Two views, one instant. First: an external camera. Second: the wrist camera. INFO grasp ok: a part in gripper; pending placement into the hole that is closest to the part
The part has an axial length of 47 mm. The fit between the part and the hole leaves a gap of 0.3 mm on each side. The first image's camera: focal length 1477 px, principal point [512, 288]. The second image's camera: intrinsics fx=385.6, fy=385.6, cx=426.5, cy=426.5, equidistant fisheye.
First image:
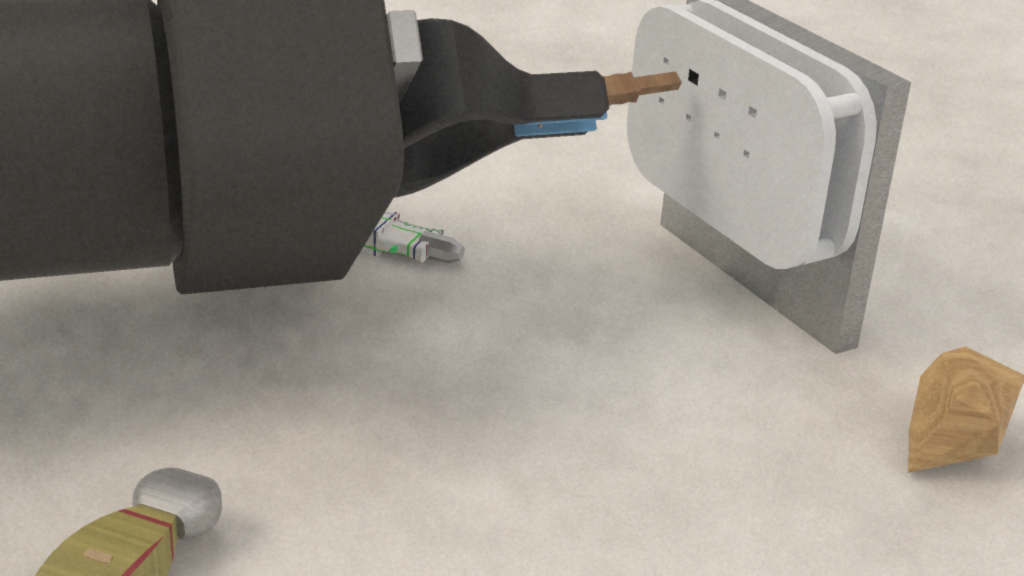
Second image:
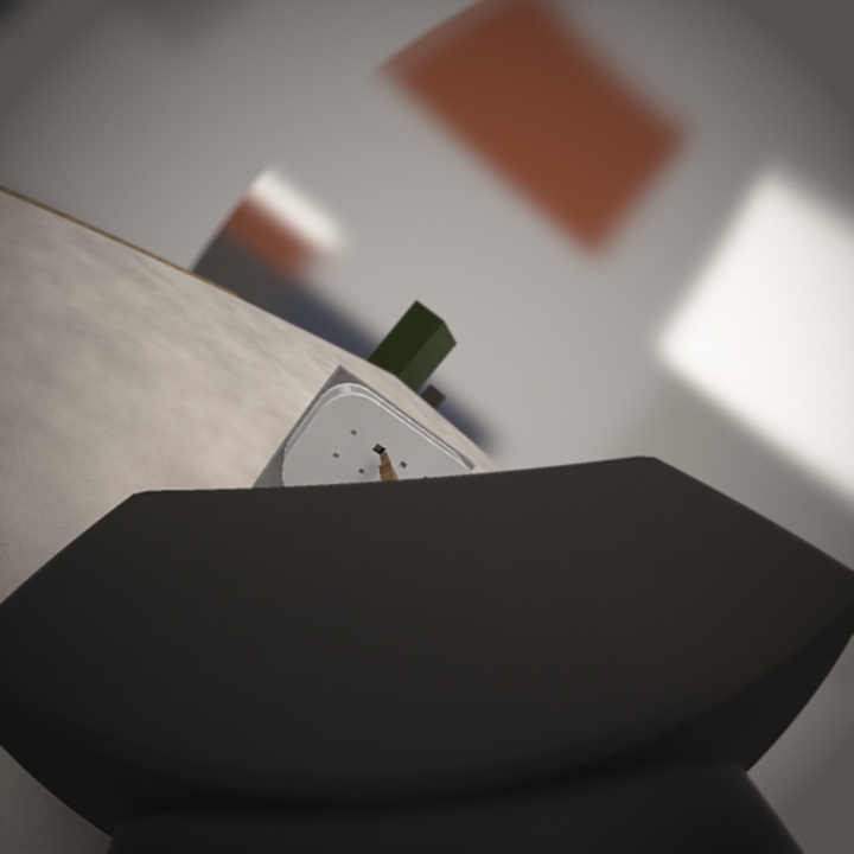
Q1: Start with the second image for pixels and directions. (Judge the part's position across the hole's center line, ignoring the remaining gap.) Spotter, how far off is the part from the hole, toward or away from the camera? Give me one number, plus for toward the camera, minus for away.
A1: -1 mm
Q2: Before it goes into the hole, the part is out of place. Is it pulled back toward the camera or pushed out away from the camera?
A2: Pushed out
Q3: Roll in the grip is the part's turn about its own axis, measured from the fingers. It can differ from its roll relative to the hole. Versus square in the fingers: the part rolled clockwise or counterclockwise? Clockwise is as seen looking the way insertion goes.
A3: Counterclockwise
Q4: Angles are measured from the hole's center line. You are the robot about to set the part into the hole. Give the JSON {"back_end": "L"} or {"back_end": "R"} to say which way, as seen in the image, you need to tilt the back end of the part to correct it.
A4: {"back_end": "R"}
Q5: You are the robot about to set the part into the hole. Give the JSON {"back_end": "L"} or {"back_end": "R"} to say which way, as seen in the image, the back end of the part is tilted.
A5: {"back_end": "L"}
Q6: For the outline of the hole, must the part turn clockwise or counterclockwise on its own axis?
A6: Counterclockwise
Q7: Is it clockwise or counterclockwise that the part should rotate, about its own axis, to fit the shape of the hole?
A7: Counterclockwise
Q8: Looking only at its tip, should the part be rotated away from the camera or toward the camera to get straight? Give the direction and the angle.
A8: Toward the camera, 5°
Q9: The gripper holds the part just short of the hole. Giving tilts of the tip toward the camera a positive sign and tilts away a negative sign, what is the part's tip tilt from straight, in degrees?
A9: -5°
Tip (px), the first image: [677, 80]
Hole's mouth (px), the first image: [693, 77]
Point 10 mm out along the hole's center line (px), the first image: [660, 83]
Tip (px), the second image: [384, 456]
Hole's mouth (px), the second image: [379, 449]
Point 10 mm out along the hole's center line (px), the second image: [384, 461]
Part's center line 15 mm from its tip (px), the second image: [388, 475]
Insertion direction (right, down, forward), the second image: [-0.28, -0.37, 0.88]
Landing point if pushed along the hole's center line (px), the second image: [382, 450]
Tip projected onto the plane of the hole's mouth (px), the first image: [696, 77]
